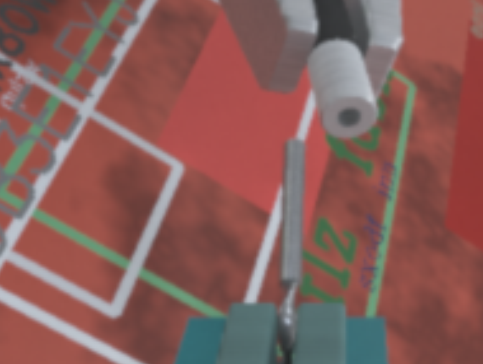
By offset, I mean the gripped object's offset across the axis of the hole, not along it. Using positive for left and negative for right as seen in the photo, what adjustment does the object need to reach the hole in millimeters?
-9.3 mm

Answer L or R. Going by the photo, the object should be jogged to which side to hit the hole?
R

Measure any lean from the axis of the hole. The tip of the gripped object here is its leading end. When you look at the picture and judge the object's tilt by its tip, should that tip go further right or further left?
The tip should go further left.

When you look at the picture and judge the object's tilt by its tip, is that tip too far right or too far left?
The tip is too far right.

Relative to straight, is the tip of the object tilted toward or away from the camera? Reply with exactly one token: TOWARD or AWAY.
TOWARD

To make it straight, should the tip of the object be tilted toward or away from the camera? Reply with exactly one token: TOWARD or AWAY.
AWAY

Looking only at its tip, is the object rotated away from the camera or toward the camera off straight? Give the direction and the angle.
Toward the camera, 12°
